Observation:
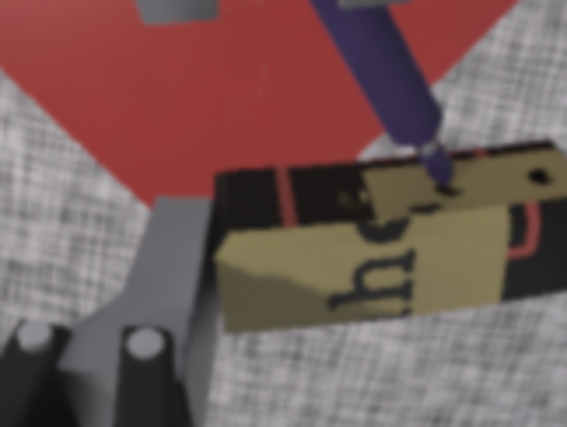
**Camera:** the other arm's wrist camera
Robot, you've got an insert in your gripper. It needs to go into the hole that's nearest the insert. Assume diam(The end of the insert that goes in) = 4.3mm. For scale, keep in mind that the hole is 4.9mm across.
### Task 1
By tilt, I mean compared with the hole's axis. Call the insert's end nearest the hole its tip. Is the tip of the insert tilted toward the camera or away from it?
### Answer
away

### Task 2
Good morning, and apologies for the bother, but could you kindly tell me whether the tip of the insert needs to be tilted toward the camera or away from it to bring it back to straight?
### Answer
Toward

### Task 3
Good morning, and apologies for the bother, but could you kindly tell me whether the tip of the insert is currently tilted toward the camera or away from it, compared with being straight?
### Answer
Away

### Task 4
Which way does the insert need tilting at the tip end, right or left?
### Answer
Left

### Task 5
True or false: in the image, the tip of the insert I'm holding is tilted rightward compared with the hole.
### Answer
True

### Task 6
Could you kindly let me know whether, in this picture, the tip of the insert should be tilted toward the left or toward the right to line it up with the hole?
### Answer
The tip should be tilted toward the left.
